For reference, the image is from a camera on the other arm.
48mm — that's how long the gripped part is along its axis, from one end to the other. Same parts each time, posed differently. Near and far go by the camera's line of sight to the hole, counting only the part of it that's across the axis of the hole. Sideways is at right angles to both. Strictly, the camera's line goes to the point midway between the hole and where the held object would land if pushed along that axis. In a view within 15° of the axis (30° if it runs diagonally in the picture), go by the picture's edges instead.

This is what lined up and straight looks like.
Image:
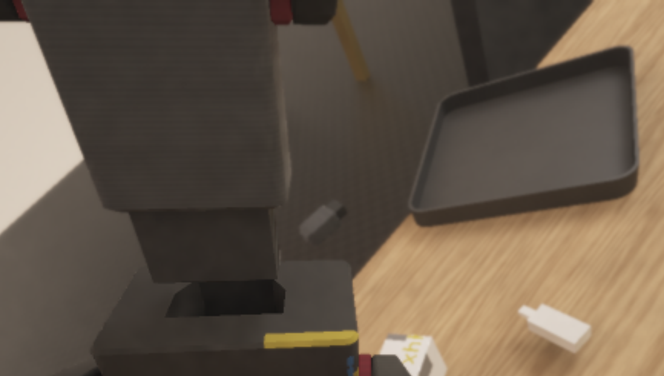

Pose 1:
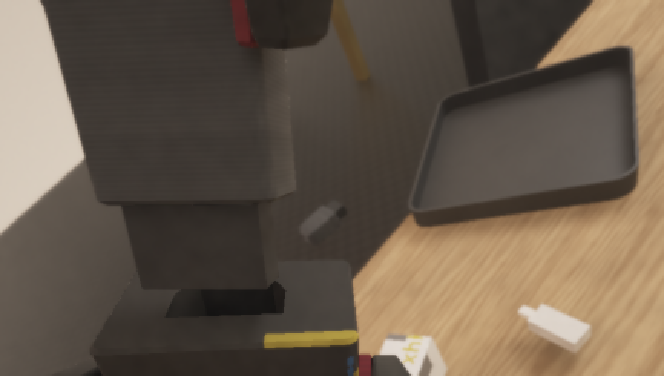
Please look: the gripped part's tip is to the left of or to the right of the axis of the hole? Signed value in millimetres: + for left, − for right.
1
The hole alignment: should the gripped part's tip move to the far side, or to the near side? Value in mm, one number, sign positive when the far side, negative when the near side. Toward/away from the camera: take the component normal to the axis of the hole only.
4
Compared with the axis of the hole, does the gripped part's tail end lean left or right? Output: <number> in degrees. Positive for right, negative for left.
4
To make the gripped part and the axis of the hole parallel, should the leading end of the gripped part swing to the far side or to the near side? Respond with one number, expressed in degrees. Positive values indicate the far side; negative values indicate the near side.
15
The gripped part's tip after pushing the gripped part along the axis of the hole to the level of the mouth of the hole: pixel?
(226, 310)

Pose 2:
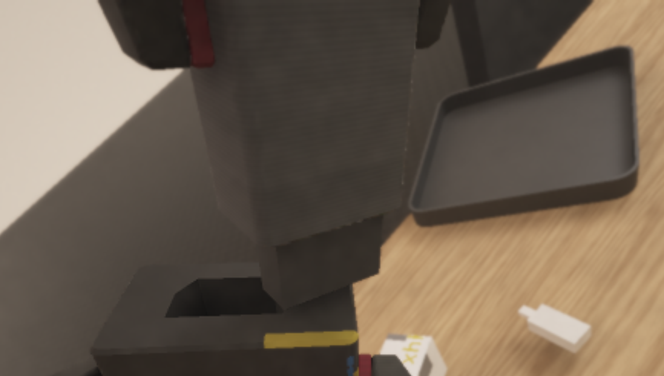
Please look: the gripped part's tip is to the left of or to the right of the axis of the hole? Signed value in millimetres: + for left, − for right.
-16
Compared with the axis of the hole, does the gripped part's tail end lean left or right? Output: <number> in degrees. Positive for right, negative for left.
0
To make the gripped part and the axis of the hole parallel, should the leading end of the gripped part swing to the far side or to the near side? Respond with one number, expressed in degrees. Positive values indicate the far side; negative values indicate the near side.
-3
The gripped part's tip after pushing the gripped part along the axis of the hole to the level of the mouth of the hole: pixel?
(316, 291)

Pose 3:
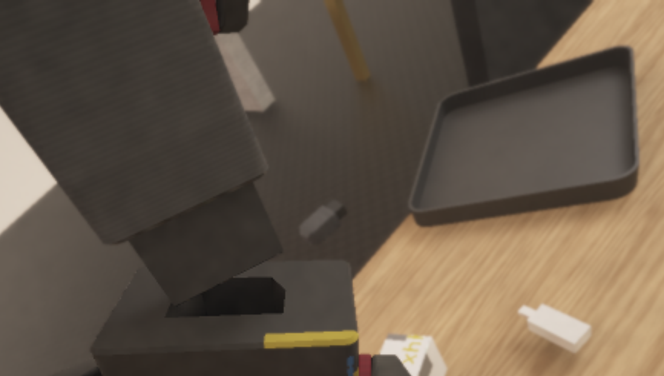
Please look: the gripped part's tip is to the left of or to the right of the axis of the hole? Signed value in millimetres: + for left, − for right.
0
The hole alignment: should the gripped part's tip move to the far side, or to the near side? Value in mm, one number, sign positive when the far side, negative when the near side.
0
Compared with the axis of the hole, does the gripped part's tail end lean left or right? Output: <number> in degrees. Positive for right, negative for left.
-16
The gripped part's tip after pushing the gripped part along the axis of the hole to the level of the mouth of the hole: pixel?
(229, 295)

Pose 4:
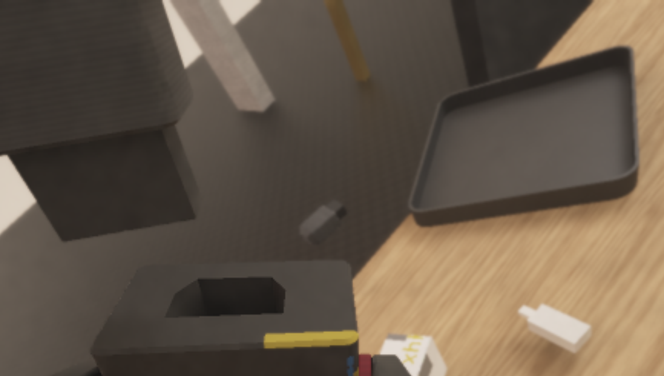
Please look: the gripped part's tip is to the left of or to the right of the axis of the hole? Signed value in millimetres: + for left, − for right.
10
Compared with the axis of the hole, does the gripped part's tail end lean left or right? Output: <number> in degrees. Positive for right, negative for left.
-7
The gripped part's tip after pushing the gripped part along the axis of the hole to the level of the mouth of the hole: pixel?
(168, 297)

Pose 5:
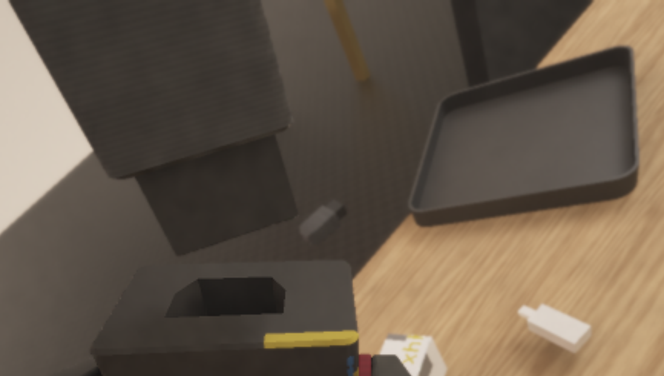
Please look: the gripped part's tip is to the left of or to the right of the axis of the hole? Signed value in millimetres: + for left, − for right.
-3
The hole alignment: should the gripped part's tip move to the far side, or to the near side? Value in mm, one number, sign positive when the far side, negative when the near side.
0
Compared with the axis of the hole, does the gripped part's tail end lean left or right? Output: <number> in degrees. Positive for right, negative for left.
-11
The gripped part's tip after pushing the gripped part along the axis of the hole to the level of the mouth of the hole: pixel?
(247, 291)

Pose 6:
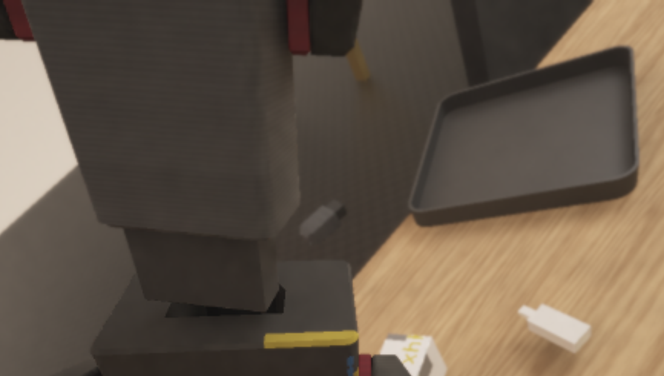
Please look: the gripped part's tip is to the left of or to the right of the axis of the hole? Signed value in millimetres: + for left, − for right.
1
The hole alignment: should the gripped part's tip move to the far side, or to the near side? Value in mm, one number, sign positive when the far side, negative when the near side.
4
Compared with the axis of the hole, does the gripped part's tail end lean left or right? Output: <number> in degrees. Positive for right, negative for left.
3
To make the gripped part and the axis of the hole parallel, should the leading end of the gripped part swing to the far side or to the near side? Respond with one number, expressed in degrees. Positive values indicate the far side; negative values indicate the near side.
2
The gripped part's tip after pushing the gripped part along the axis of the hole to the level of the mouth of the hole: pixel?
(225, 309)

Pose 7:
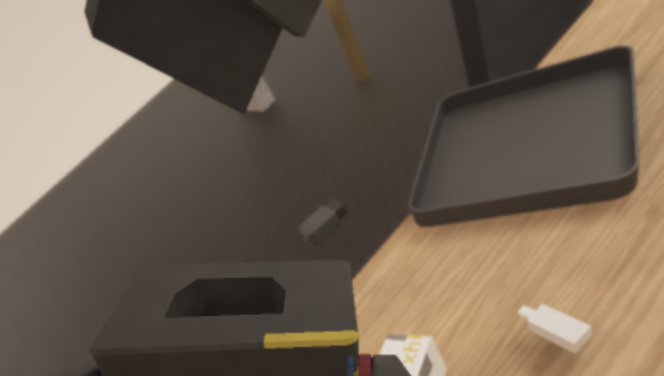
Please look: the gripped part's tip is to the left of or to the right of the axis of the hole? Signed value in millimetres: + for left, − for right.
1
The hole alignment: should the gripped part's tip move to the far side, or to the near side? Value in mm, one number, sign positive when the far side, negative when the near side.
-6
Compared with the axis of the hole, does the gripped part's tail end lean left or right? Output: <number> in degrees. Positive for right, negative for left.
32
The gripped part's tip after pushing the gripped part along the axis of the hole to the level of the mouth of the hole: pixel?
(219, 280)
